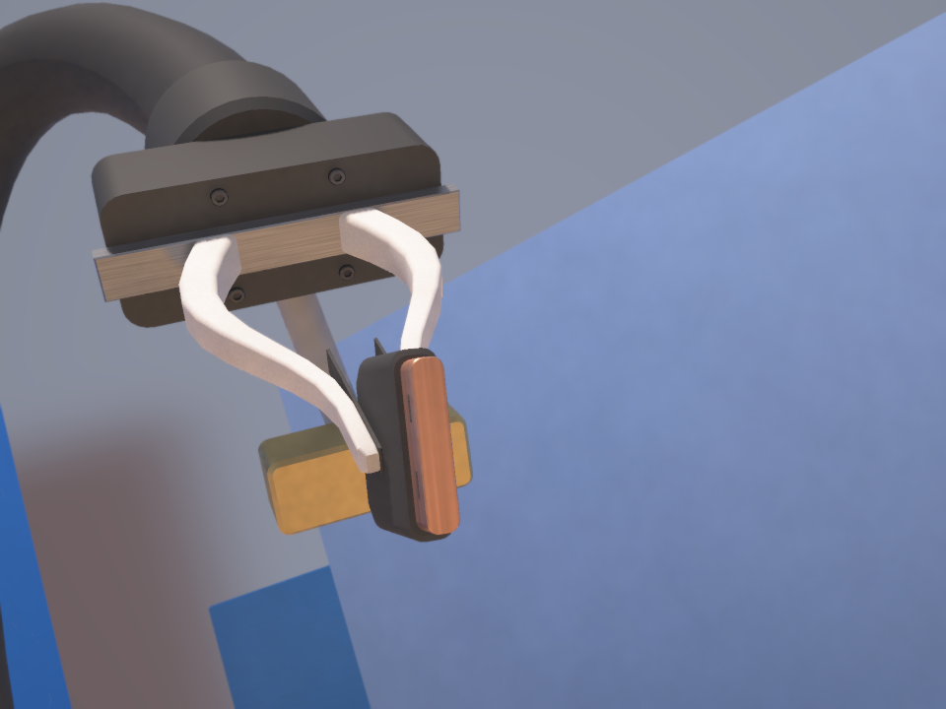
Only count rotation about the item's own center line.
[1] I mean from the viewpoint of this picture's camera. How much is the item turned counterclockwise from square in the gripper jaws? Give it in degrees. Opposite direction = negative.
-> -7.7
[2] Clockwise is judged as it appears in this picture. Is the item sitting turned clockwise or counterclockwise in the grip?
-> Clockwise
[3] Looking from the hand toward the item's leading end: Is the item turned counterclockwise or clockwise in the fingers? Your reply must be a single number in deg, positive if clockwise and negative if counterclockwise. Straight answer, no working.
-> -7.7
